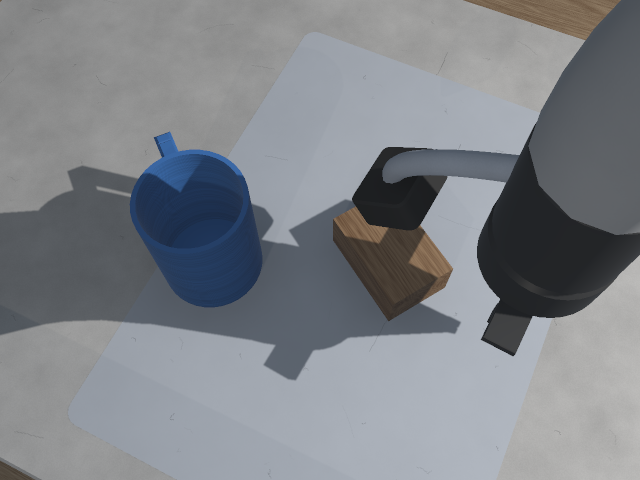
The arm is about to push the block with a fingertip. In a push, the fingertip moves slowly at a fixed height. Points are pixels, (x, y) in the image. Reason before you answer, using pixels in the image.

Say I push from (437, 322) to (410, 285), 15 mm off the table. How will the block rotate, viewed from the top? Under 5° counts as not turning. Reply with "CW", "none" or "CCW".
Center of mass: (389, 253)
The line of the push goes through the center of mass.
That leaves almost no lever to turn it.
Answer: none
